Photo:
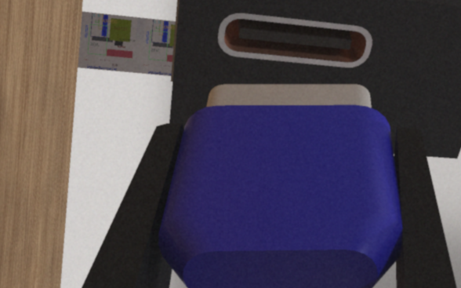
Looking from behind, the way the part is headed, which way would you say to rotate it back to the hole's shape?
Clockwise.
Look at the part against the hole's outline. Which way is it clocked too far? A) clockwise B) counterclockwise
B
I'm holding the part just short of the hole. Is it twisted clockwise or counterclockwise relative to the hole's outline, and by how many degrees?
Counterclockwise, 10 degrees.
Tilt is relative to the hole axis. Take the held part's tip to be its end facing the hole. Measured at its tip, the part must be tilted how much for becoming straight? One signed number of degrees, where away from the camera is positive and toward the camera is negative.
-2°
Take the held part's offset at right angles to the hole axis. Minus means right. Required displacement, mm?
-2.8 mm
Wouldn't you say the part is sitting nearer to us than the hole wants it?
Yes
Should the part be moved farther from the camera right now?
Yes
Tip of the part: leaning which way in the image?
Right
